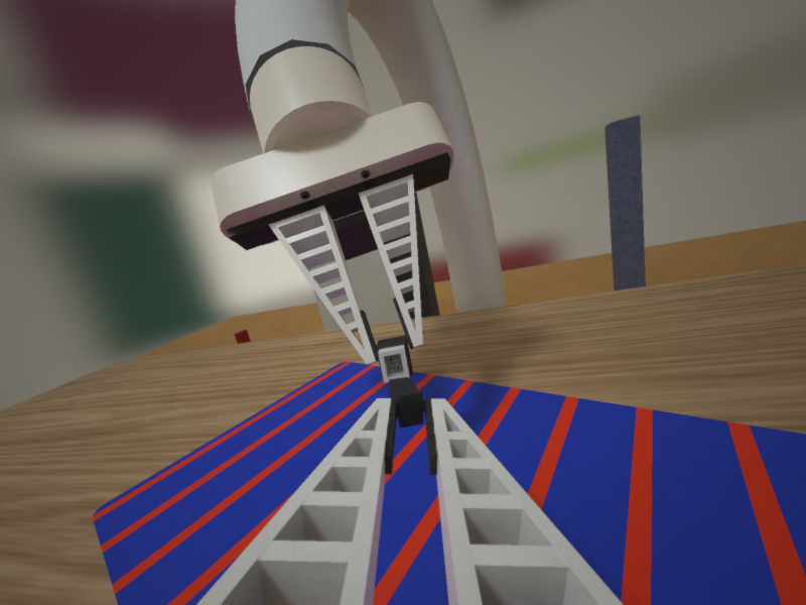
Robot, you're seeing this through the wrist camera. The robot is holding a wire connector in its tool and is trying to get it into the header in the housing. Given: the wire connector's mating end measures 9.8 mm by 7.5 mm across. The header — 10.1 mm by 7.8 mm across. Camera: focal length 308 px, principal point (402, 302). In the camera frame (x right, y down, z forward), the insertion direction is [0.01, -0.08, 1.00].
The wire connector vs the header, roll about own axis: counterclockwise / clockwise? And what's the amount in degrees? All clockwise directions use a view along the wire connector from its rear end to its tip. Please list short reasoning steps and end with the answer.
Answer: Across its tip, its midline runs from (389, 391) to (408, 388)
Matched to the header, that would run from (389, 393) to (408, 387)
So it's rolled about 9° clockwise
Final answer: 9° clockwise
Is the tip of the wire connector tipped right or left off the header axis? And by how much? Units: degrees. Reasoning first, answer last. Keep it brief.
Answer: Tip at (398, 390)
10 mm back along its center line: (406, 402)
If it were straight, that would be at (398, 400)
The difference has a component of 8.6 px right
At about 2.9 px/mm, that's 8.6 / 2.9 = 3.0 mm
Its rear end leans asin(3.0 / 10) = 17° that way, so its tip points left
Final answer: 17° left
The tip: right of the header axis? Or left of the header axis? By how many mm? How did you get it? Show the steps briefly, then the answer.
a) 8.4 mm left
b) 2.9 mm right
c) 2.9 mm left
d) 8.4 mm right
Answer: Tip at (398, 390), header at (393, 365)
Gap along the axis ≈ 23.9 mm
Pushed straight in, it lands at (399, 371)
Its miss has a component of 6.3 px right
Scale that way ≈ 2.2 px/mm
Offset = 6.3 / 2.2 = 2.9 mm
Final answer: b
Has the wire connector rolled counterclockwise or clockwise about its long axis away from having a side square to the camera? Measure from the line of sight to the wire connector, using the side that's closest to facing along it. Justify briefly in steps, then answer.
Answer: Across its tip, its midline runs from (389, 391) to (408, 388)
Square to the camera, that would run from (390, 395) to (407, 384)
So it's rolled about 29° clockwise
Final answer: Clockwise
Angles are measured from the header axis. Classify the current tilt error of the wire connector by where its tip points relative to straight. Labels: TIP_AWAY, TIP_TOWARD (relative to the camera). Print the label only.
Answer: TIP_TOWARD
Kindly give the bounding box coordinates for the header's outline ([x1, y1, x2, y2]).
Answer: [383, 353, 404, 377]
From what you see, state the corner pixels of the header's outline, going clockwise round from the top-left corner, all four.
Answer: (383, 356), (400, 353), (404, 374), (387, 377)
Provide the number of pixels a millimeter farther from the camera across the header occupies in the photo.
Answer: 2.2
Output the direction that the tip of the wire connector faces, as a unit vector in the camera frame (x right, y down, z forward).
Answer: [-0.29, -0.15, 0.95]
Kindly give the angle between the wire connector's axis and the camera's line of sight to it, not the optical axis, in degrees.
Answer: 29
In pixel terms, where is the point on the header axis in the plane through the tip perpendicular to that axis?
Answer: (391, 383)
